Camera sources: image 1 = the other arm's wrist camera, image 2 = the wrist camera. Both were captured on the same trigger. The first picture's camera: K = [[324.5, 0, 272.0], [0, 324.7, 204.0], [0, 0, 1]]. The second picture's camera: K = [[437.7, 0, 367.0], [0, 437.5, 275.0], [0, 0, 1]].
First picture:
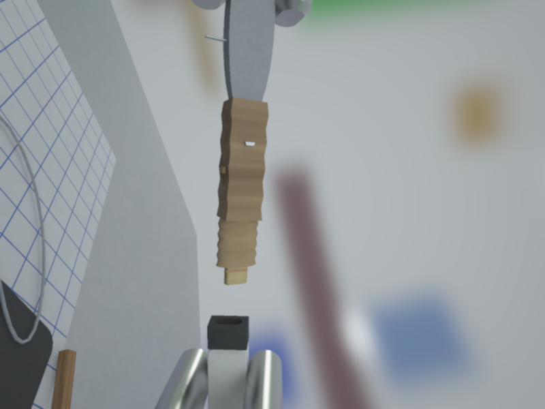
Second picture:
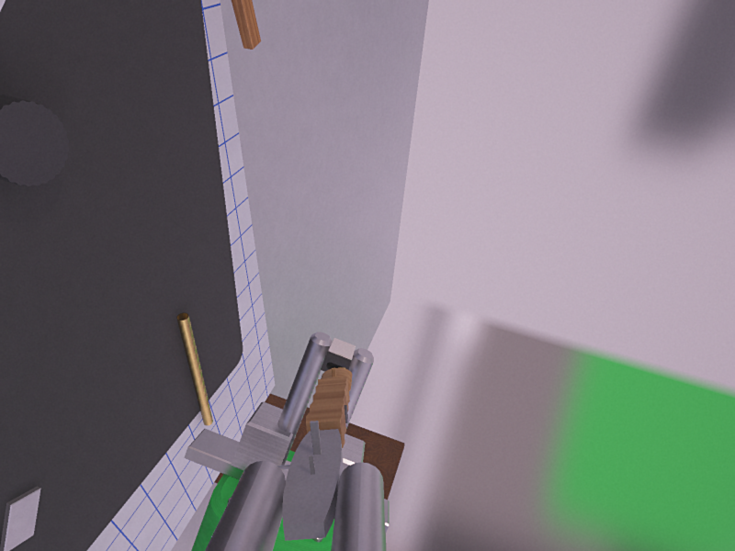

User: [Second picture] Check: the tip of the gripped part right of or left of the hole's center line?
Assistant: Right
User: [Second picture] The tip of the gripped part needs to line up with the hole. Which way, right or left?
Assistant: Left
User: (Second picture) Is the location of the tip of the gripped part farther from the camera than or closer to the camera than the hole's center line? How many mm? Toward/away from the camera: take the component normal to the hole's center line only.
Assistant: 3 mm closer
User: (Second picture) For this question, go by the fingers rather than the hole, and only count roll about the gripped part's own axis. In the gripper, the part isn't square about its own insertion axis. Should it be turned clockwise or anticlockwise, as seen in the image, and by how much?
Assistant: clockwise, 5.6°
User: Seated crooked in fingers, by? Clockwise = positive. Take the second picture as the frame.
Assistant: -5.6°
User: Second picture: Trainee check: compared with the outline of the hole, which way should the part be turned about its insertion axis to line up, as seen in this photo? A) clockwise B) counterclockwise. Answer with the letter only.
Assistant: A
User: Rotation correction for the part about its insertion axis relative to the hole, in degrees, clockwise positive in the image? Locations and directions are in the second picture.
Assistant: +26.2
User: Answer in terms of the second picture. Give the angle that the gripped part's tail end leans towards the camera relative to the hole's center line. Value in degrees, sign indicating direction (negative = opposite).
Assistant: 2.3
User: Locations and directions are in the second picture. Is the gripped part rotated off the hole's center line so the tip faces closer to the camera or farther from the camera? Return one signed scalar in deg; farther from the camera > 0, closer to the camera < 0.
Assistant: 2.3
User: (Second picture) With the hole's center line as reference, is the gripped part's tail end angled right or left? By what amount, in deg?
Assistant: 2.7° right
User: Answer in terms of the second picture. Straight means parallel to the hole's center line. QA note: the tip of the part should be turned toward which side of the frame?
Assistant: Right
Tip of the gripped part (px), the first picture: [235, 282]
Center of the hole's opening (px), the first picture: [228, 321]
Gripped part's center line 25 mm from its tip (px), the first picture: [240, 185]
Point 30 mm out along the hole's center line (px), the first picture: [228, 202]
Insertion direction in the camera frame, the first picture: [-0.02, 0.99, 0.16]
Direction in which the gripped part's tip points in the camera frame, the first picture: [-0.07, 0.99, 0.12]
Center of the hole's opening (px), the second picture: [335, 367]
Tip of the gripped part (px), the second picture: [338, 370]
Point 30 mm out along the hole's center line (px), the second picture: [321, 404]
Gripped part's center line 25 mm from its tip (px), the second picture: [331, 401]
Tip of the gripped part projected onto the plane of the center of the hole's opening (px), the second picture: [341, 361]
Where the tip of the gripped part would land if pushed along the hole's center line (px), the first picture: [235, 315]
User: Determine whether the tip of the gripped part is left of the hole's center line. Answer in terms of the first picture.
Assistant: No
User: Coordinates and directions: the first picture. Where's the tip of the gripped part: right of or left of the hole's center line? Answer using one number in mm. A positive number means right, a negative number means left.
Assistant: 2
